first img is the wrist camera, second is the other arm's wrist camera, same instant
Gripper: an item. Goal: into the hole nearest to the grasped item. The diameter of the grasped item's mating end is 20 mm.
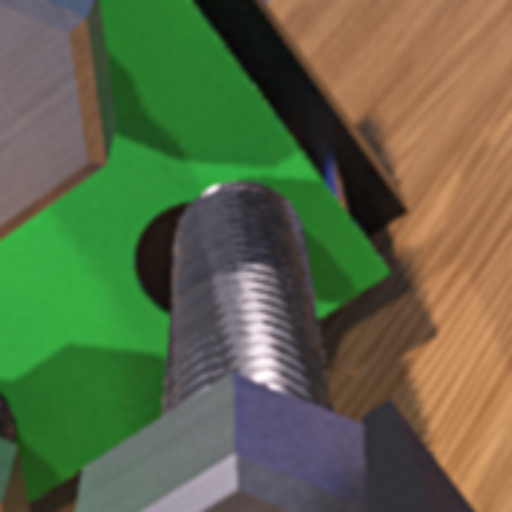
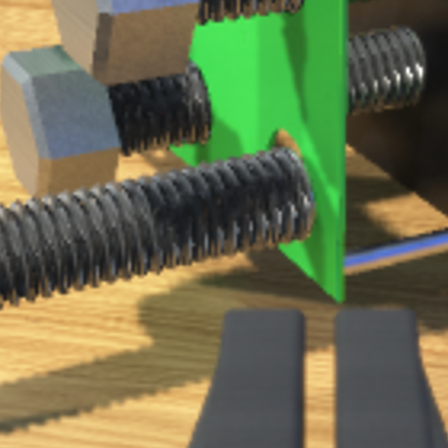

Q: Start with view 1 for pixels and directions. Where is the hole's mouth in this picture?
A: (198, 262)
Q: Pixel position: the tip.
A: (240, 239)
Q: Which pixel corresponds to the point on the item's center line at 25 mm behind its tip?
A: (242, 303)
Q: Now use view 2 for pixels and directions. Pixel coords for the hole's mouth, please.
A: (287, 177)
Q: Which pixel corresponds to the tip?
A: (295, 193)
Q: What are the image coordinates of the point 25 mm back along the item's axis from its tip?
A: (183, 217)
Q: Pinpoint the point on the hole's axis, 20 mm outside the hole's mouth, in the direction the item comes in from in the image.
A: (199, 195)
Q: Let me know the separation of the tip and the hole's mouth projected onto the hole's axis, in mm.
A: 2.0
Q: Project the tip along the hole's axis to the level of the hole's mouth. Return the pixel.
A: (304, 191)
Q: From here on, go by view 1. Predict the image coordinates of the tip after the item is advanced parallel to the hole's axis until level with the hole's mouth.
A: (240, 235)
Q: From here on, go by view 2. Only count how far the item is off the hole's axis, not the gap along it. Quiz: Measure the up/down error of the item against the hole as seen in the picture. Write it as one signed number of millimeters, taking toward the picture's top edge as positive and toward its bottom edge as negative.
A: -3.4 mm
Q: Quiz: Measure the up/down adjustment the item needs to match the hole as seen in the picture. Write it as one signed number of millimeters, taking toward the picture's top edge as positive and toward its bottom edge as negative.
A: +3.4 mm
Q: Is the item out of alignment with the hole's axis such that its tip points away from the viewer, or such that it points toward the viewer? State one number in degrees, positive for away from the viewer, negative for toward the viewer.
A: 1
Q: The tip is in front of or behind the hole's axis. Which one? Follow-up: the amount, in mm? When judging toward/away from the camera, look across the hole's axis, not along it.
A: 7.1 mm in front
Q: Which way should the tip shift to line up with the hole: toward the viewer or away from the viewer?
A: Away
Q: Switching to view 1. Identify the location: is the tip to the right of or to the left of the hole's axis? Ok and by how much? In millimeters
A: 6.2 mm right
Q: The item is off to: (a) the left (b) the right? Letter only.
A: b
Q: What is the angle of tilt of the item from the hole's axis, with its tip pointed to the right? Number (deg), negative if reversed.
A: -1
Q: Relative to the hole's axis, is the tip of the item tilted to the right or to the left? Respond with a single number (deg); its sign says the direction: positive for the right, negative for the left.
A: -1
